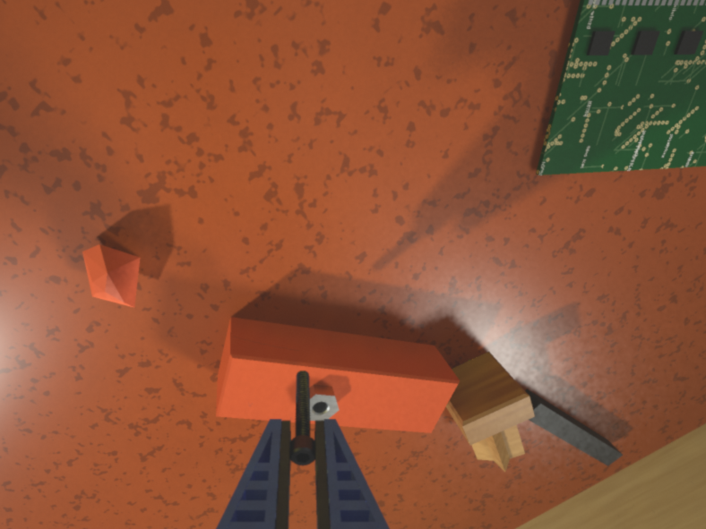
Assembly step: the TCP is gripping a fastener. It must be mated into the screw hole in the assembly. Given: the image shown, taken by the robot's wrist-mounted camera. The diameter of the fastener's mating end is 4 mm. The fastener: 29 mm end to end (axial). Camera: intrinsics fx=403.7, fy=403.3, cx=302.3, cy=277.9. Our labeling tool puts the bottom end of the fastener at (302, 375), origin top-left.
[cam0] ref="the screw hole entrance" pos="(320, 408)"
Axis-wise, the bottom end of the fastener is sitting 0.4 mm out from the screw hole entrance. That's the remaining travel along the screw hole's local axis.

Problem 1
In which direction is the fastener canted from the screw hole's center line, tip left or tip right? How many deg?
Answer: 8° right
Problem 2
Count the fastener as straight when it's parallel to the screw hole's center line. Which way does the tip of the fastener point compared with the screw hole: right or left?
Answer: Right
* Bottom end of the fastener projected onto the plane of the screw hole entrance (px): (302, 374)
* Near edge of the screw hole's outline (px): (319, 402)
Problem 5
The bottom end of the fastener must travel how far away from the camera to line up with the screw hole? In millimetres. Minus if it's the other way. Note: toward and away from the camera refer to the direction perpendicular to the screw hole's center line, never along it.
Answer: 15.7
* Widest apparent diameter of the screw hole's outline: 15 px
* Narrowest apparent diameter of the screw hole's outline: 11 px
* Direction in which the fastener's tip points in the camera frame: [0.00, -0.46, 0.89]
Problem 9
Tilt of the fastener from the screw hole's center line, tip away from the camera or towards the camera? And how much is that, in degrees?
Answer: 2° away
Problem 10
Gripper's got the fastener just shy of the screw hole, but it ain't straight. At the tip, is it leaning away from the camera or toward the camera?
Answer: Away
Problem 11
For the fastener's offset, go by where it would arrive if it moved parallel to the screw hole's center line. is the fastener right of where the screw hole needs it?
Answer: no
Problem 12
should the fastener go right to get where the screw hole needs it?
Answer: yes
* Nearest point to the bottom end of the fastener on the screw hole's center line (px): (320, 409)
